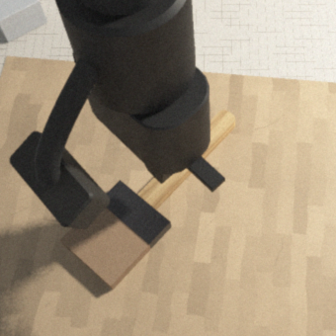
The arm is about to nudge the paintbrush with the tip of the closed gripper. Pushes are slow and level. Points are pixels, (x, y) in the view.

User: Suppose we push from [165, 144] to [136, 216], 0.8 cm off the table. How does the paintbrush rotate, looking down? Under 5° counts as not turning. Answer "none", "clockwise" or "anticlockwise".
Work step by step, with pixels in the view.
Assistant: In the view, it goes mostly down.
The center of mass is at [144, 205].
The push's line passes through the center of mass.
Pushing down, through the center of mass, slides it with almost no turn.
Answer: none
